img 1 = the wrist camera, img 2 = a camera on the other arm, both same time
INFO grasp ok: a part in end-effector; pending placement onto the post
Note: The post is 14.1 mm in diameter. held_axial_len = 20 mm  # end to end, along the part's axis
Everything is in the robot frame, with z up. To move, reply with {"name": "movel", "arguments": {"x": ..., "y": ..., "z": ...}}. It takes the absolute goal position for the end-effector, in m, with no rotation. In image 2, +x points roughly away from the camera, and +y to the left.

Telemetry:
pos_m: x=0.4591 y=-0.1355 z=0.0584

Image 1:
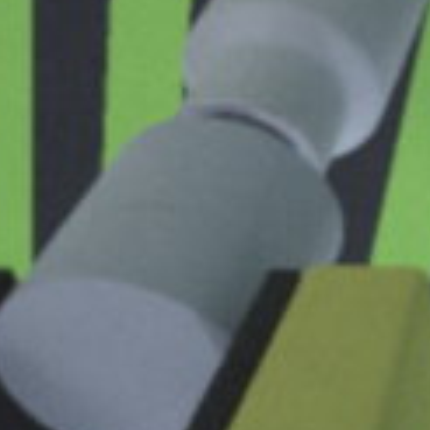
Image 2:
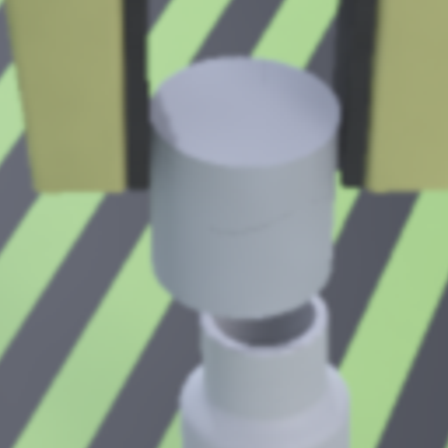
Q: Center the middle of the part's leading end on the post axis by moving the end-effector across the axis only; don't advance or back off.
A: {"name": "movel", "arguments": {"x": 0.4615, "y": -0.1376, "z": 0.0584}}
